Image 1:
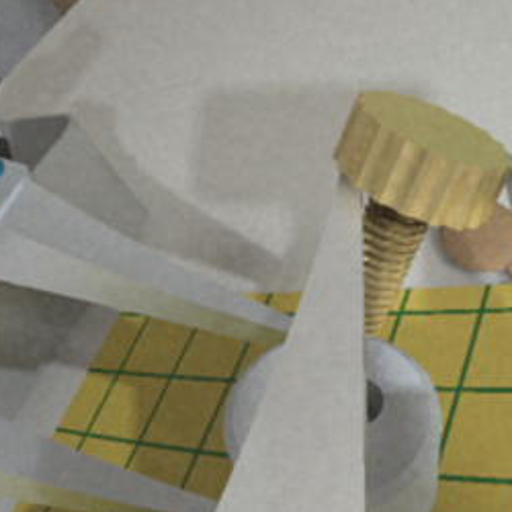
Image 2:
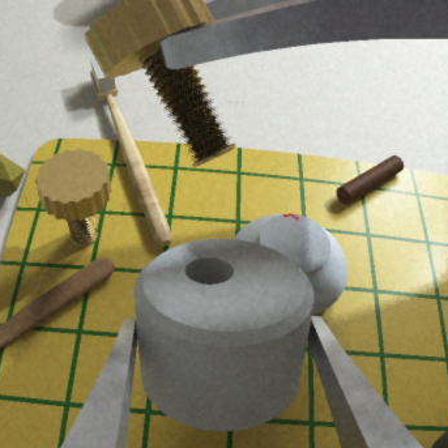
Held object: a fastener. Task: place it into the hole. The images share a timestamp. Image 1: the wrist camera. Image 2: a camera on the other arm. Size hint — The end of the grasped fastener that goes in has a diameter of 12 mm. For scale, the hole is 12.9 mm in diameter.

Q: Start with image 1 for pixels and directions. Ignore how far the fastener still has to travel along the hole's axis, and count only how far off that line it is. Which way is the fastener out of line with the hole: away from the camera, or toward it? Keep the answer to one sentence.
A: It is out of line toward the camera.
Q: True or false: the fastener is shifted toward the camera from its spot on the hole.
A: True
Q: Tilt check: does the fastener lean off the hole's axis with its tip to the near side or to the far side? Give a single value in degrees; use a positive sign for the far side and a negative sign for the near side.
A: -20
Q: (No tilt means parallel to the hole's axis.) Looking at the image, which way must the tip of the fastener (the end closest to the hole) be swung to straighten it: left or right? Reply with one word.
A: right
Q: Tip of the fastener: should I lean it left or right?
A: Right.
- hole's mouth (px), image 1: [354, 401]
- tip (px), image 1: [350, 318]
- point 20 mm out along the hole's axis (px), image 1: [348, 348]
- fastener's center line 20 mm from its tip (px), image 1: [392, 227]
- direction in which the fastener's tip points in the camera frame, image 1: [-0.37, 0.87, 0.34]
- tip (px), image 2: [215, 157]
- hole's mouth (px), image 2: [209, 270]
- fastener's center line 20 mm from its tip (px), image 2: [177, 82]
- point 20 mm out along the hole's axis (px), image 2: [210, 202]
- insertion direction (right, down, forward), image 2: [0.01, 0.77, 0.63]
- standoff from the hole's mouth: 31 mm
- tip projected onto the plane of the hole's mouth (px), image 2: [212, 268]
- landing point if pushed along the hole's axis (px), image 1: [358, 405]
